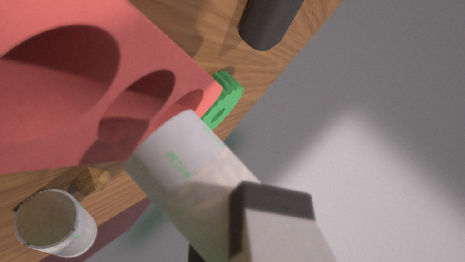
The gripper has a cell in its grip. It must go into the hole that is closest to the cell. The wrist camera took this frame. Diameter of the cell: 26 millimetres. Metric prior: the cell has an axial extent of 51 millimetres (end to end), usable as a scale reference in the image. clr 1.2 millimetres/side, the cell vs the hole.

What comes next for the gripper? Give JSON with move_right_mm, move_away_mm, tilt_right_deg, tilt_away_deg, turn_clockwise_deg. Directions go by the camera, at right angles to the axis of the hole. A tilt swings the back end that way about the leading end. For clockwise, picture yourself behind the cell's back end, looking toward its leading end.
{"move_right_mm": 2.5, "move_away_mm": -2.5, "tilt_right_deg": 2, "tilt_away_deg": -4, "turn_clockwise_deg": 0}
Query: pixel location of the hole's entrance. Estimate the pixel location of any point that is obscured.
(139, 107)
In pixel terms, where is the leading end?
(159, 139)
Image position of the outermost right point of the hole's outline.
(174, 74)
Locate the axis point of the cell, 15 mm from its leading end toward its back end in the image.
(193, 177)
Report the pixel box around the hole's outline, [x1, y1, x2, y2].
[97, 69, 175, 142]
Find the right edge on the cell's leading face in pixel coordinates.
(192, 110)
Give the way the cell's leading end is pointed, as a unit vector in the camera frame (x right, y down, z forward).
[-0.69, -0.72, 0.07]
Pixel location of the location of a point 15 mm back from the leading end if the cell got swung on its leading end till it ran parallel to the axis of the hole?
(195, 175)
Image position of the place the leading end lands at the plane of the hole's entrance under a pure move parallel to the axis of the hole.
(135, 115)
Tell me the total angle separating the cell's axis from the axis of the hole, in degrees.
5
